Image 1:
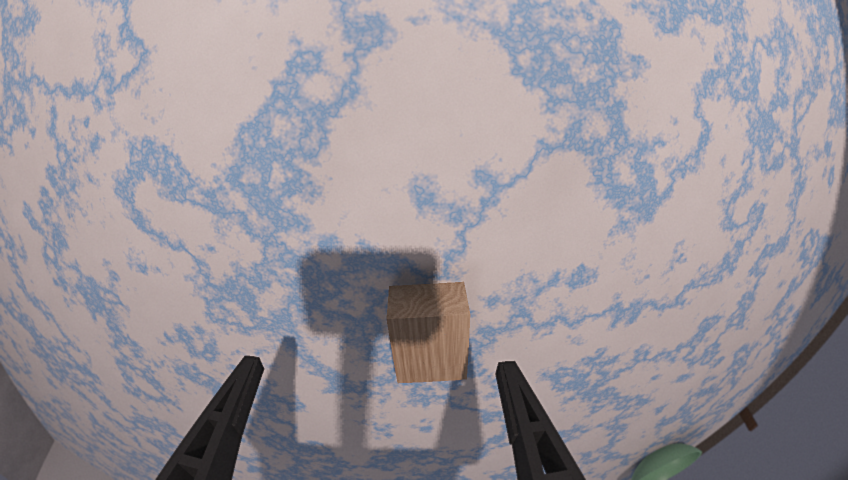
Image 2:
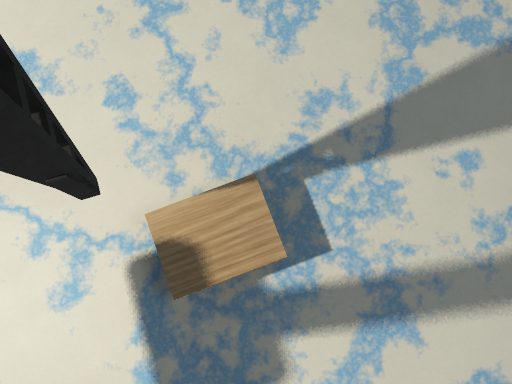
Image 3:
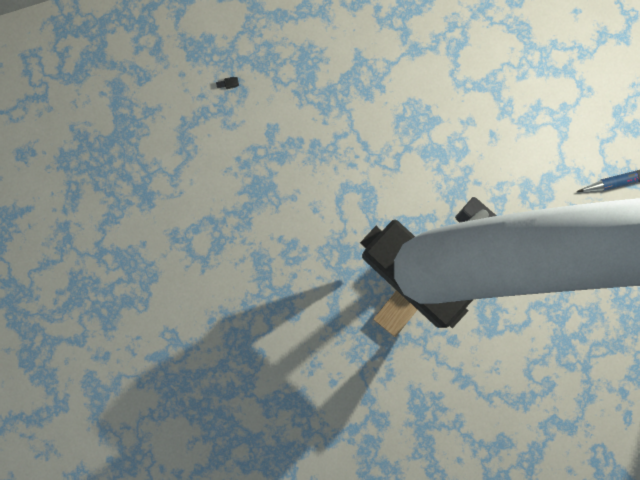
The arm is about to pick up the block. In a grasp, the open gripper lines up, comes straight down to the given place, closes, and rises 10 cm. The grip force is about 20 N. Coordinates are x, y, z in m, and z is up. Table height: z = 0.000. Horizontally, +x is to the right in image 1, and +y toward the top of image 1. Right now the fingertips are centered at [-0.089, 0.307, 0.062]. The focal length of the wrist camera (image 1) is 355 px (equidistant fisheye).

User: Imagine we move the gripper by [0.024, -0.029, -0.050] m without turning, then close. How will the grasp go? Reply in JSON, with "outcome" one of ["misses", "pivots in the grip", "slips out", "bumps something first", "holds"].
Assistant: {"outcome": "holds"}
